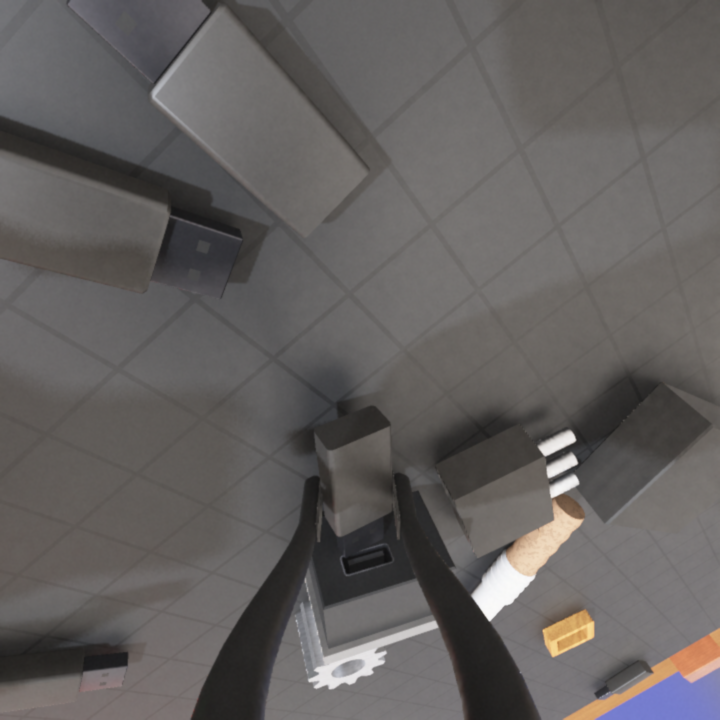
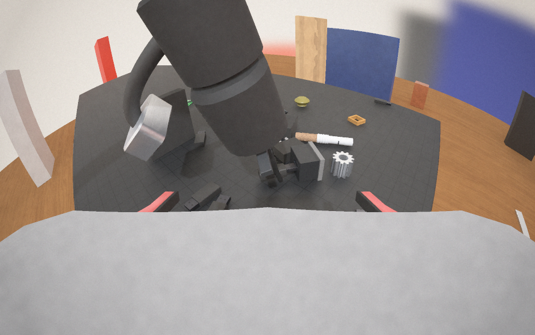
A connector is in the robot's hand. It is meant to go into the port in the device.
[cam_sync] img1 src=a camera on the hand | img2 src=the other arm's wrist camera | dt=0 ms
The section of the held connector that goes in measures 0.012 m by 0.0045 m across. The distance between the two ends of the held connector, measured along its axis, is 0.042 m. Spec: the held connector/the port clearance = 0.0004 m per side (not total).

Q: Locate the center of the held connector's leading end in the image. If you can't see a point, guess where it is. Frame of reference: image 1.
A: (361, 542)

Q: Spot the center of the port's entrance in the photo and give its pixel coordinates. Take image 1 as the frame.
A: (366, 559)

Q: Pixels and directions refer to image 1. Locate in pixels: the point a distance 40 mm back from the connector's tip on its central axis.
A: (352, 432)

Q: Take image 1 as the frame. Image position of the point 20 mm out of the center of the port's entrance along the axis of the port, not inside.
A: (366, 513)

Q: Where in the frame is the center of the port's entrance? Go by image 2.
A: (295, 163)

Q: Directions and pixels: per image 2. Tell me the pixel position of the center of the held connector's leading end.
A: (295, 166)

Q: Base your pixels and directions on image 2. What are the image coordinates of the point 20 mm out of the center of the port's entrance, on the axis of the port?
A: (278, 165)

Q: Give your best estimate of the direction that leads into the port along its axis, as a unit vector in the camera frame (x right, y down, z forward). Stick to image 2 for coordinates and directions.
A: [0.98, -0.16, 0.13]

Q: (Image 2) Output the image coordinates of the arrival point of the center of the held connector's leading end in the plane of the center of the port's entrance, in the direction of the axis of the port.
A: (295, 166)

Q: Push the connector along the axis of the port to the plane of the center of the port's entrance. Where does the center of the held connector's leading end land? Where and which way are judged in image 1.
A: (361, 542)

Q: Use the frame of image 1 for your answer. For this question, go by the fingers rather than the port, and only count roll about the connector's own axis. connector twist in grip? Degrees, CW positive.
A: -27°

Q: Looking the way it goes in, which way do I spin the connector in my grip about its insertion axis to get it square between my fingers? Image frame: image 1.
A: Clockwise

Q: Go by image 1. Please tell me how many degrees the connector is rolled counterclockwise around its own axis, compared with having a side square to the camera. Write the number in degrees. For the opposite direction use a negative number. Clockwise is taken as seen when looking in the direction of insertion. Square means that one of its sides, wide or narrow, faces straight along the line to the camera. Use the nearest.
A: 25

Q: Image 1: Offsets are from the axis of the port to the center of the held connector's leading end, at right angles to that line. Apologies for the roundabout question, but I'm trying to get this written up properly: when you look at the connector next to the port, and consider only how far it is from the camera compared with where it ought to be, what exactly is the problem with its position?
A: It's too far from the camera

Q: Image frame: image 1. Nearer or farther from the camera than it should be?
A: farther

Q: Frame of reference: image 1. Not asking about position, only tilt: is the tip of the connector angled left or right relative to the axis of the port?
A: right

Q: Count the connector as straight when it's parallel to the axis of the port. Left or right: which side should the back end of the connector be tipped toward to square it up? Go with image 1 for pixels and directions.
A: Right

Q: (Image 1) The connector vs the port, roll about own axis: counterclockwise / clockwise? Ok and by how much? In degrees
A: counterclockwise, 12°

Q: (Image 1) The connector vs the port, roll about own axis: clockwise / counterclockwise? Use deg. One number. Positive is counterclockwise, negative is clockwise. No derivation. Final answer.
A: 12

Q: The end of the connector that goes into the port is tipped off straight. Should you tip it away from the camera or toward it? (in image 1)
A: away

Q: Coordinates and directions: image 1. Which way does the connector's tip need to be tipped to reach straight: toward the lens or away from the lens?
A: Away from the lens, by 3°.
